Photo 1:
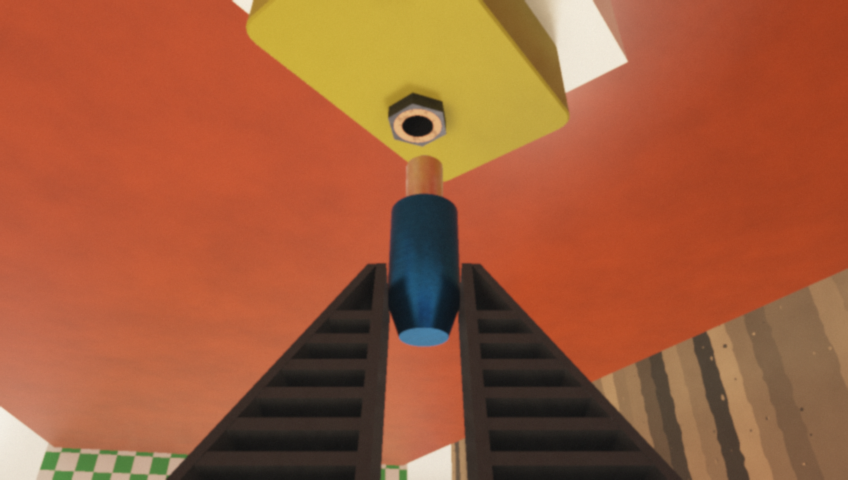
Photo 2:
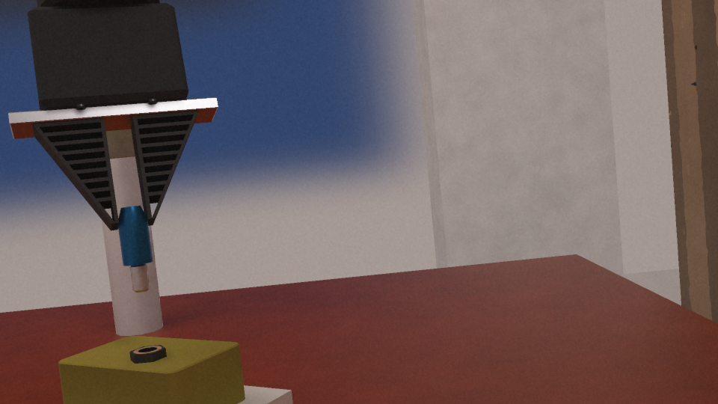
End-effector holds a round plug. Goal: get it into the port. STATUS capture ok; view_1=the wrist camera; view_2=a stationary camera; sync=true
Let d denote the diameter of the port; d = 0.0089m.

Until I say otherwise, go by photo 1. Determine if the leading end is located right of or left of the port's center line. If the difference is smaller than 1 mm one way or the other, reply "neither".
right
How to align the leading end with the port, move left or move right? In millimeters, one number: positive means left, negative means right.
+1.8
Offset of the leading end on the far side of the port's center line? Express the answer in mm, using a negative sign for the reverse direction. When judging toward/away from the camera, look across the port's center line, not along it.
-15.6
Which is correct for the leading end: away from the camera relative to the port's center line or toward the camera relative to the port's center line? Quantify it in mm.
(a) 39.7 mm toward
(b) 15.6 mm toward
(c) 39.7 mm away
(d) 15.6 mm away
b
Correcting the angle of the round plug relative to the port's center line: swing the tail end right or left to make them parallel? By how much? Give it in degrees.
0°
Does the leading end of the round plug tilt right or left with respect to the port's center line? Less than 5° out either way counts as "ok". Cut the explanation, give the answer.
ok
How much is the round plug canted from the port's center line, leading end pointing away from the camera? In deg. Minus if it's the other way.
+2
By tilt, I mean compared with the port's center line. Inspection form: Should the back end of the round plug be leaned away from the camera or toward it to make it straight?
The back end should be leaned 2° away from the camera.
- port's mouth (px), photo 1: (417, 126)
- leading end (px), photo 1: (424, 163)
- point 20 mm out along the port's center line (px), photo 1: (417, 184)
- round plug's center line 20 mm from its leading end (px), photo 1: (424, 237)
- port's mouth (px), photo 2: (147, 349)
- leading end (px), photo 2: (141, 291)
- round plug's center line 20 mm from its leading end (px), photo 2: (136, 251)
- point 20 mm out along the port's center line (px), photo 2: (142, 308)
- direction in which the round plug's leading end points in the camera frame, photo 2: [0.11, 0.99, 0.06]
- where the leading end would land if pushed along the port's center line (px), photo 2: (148, 342)
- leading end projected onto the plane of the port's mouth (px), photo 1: (424, 83)
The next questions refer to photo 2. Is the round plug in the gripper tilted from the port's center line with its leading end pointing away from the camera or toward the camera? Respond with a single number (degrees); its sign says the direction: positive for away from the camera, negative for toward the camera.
-1
